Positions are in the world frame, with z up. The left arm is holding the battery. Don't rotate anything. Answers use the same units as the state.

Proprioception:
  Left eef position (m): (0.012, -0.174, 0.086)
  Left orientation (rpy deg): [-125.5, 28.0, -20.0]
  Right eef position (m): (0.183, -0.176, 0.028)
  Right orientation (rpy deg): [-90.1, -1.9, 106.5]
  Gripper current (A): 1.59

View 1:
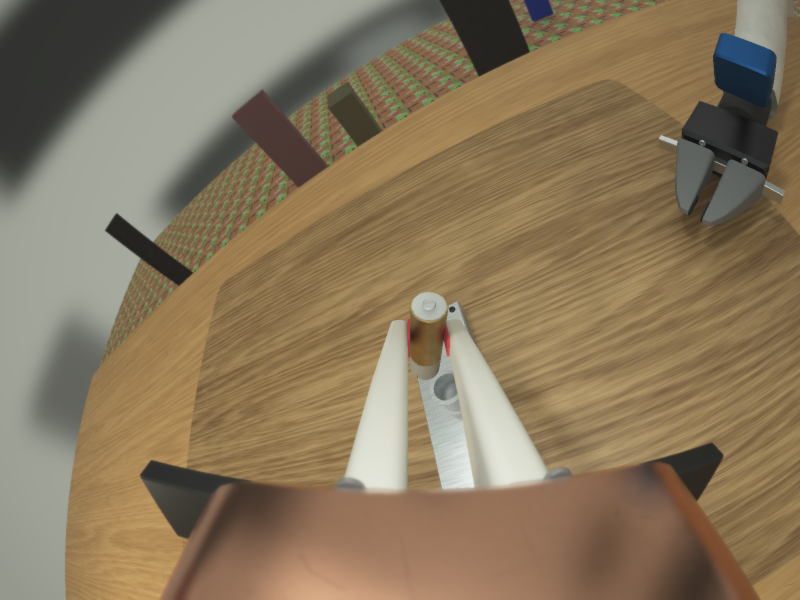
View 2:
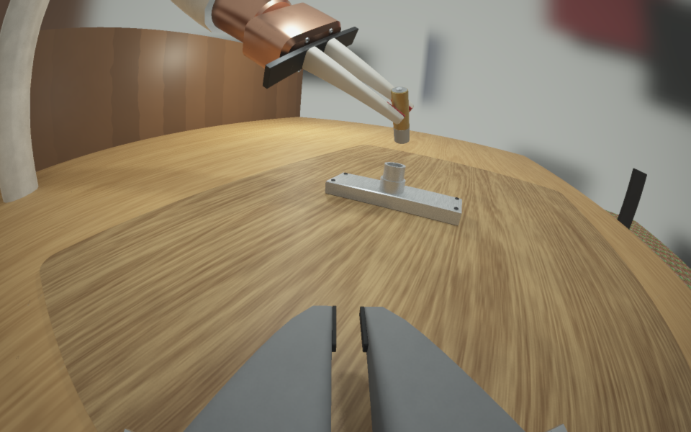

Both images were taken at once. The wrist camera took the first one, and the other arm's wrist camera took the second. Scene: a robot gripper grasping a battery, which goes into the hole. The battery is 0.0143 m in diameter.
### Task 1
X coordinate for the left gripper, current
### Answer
0.012 m

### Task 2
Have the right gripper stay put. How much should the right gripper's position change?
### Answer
(0.000, 0.000, 0.000)
